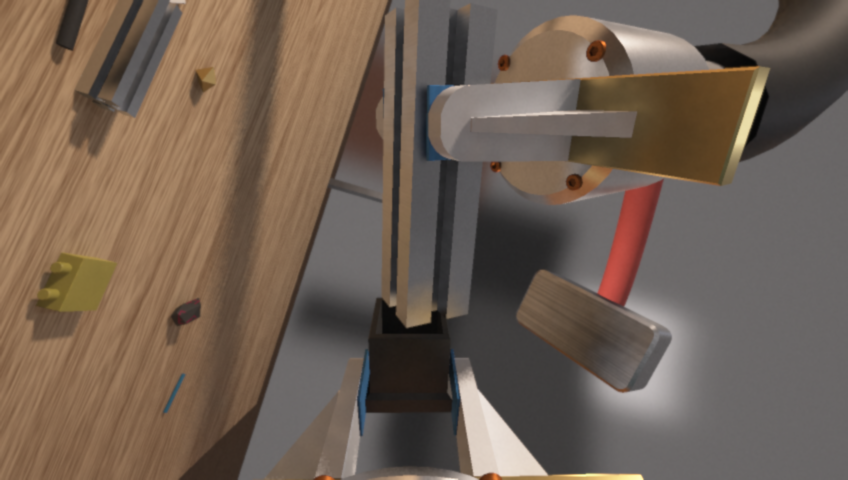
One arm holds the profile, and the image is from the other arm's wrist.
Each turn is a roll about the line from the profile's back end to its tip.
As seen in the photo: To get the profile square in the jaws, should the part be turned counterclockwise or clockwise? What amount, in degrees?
Counterclockwise, 5.2°
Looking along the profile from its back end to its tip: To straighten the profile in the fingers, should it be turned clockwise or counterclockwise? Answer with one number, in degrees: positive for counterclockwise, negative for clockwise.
+5.2
